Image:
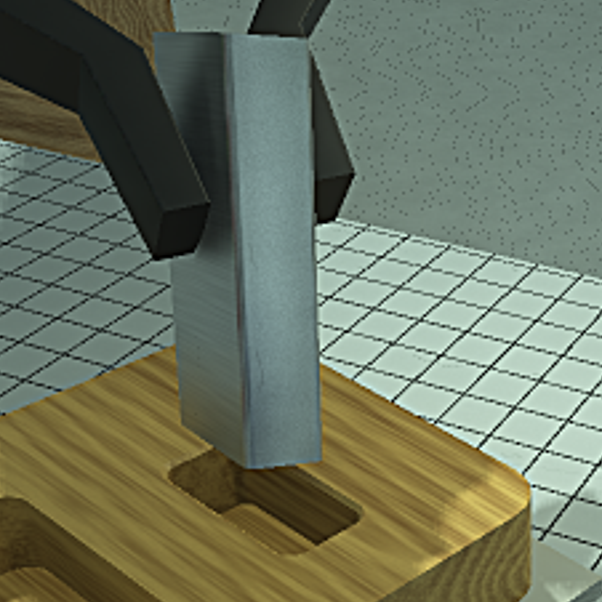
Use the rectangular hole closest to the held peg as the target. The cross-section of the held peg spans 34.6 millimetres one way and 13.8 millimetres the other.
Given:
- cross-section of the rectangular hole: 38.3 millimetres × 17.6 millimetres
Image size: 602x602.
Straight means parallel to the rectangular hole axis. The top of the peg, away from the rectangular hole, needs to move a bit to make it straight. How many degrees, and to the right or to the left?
6° to the left

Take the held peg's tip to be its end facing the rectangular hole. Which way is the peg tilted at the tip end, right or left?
Left

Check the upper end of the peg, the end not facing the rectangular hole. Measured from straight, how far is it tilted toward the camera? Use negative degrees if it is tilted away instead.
-18°

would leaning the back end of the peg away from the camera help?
no
